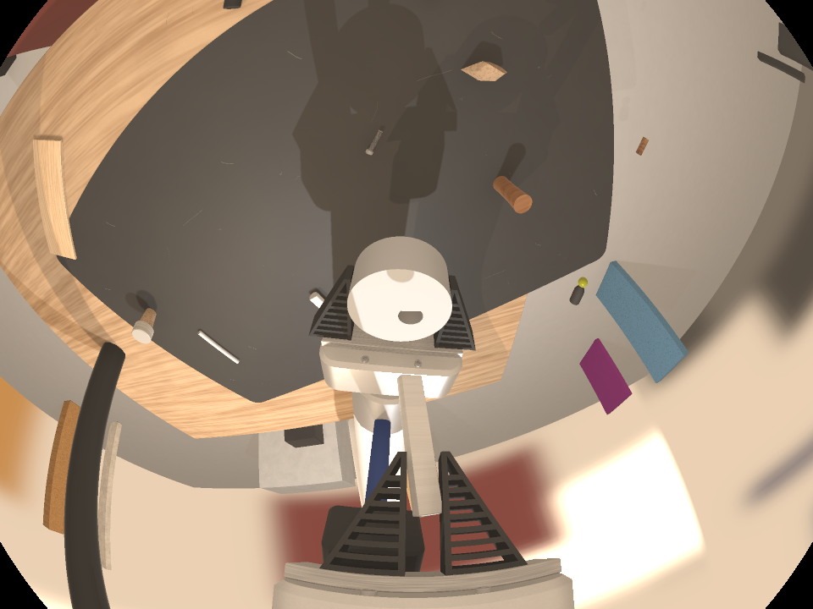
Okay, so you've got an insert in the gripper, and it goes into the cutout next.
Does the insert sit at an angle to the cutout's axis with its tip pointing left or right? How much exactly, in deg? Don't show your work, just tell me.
7.0° left

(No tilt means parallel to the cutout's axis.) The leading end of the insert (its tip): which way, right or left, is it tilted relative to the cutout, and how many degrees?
Left, 7.0°

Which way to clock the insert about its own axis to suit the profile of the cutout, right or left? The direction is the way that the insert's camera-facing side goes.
left

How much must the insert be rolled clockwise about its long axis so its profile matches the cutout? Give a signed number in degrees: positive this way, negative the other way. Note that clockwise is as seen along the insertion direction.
-18.0

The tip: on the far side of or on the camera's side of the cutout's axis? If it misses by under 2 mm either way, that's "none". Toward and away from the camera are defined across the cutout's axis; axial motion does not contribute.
far side

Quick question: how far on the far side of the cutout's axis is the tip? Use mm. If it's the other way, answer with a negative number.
4.1

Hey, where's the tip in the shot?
[409, 378]

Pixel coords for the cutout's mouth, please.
[410, 316]

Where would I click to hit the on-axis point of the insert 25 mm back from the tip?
[416, 428]

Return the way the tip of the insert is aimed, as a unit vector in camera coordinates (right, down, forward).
[-0.11, -0.72, 0.69]

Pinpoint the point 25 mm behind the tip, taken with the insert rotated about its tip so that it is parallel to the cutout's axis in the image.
[408, 428]

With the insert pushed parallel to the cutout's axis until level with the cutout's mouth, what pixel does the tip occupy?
[409, 321]

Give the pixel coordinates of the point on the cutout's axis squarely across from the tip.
[410, 373]
